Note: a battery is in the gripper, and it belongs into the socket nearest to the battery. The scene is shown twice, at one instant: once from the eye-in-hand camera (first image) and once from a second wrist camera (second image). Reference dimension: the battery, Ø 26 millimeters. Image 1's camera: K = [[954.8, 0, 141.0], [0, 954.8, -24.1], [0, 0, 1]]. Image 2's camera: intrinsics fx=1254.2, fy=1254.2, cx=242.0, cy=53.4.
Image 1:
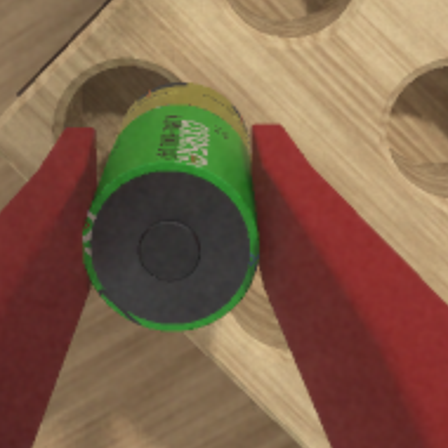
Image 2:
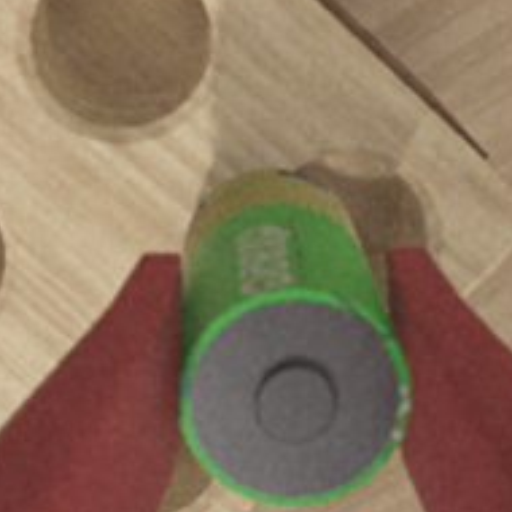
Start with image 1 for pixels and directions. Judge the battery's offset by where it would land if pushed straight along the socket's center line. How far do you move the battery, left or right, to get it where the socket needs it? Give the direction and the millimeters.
11.3 mm left
